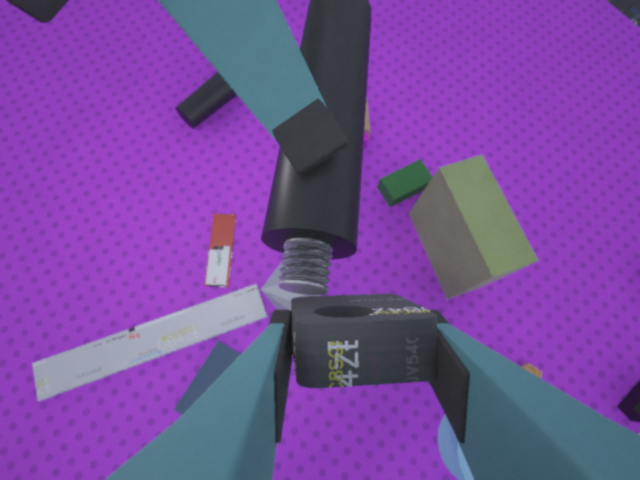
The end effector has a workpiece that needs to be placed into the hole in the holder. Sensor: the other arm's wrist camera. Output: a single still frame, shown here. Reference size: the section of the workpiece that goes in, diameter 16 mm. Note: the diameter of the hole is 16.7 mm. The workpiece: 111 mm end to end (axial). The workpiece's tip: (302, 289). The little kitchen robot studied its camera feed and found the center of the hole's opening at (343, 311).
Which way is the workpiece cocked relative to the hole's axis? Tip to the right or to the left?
Left
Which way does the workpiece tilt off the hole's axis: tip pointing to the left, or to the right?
Left
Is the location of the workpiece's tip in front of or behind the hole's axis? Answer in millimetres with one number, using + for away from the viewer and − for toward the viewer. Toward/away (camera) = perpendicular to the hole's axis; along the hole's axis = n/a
10
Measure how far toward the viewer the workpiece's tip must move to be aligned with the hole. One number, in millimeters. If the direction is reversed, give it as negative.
10
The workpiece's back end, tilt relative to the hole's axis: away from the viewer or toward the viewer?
Away
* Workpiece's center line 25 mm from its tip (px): (312, 214)
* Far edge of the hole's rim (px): (342, 305)
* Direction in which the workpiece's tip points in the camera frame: [-0.12, 0.94, -0.32]
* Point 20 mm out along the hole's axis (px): (342, 239)
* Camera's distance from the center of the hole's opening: 11.0 cm
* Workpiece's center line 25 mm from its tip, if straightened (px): (301, 207)
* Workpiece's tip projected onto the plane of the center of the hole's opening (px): (303, 305)
